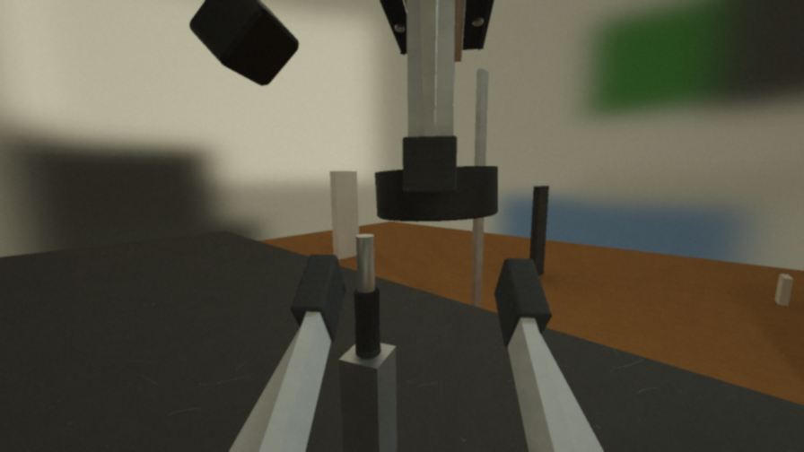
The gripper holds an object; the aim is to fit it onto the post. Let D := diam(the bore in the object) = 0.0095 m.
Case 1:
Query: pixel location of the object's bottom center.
(436, 214)
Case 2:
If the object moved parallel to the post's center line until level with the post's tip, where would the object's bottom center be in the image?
(436, 235)
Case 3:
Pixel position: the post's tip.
(365, 235)
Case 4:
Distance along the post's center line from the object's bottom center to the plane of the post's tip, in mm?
10 mm
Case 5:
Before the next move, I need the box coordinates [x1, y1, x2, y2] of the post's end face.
[355, 234, 374, 237]
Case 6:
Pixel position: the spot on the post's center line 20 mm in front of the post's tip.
(363, 192)
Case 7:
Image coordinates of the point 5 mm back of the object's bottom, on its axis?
(436, 203)
